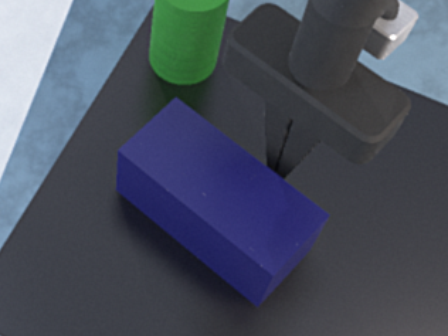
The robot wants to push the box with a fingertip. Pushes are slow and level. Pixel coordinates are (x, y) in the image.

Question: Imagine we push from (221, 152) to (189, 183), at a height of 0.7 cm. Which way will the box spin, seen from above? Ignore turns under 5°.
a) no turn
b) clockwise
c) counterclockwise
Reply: c
